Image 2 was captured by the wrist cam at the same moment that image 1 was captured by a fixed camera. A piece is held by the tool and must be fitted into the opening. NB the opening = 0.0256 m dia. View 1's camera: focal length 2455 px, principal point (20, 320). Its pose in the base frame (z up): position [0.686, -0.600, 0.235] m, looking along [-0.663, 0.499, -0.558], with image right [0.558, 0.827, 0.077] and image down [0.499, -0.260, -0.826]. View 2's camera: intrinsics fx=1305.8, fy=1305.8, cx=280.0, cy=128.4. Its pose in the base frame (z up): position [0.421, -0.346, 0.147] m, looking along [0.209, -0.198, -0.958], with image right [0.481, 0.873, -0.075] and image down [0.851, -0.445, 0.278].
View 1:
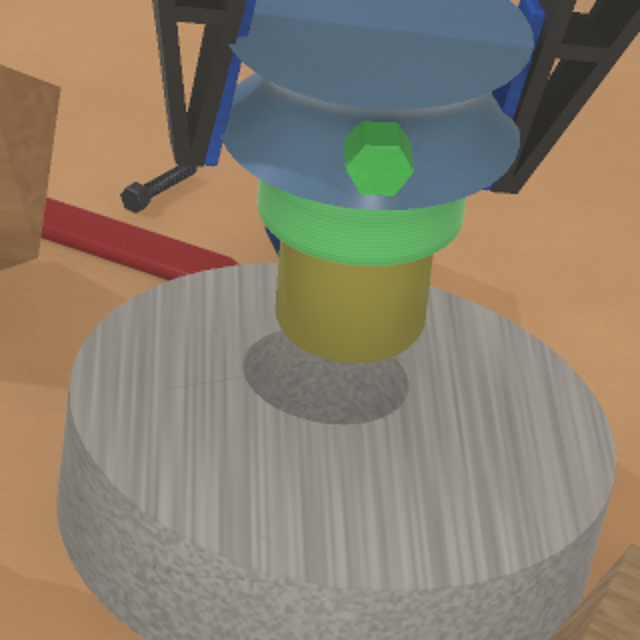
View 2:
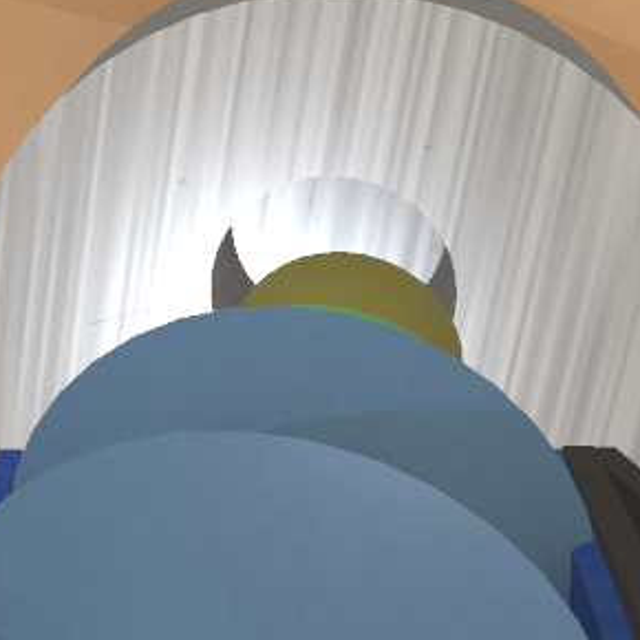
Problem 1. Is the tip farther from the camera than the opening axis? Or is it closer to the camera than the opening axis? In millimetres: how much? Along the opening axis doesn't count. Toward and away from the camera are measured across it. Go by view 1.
Closer, 1.0 mm
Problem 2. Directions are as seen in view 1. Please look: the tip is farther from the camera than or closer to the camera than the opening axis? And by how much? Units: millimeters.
Closer, 1.0 mm
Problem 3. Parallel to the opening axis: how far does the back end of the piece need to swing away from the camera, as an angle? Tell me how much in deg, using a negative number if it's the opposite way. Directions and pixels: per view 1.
+3
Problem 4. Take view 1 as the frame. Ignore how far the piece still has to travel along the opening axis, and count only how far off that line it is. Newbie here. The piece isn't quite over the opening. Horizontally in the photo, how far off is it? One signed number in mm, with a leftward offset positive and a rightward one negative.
-2.0 mm
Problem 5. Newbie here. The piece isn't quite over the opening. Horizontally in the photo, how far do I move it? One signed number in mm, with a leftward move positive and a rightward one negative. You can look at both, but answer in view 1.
+2.0 mm
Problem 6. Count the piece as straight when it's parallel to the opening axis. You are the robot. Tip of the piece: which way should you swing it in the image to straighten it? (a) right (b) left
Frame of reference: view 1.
b
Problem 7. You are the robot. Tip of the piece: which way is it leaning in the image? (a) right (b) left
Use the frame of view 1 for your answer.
a
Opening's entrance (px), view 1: (325, 374)
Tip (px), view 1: (349, 320)
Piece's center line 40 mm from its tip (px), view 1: (371, 90)
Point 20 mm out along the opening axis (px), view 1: (345, 265)
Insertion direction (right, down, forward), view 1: [-0.08, 0.83, 0.56]
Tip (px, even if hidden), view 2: (345, 355)
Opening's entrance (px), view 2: (332, 293)
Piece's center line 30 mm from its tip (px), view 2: (301, 544)
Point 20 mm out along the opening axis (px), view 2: (324, 382)
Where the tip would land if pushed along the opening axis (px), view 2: (348, 307)
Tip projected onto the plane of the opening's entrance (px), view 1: (338, 380)
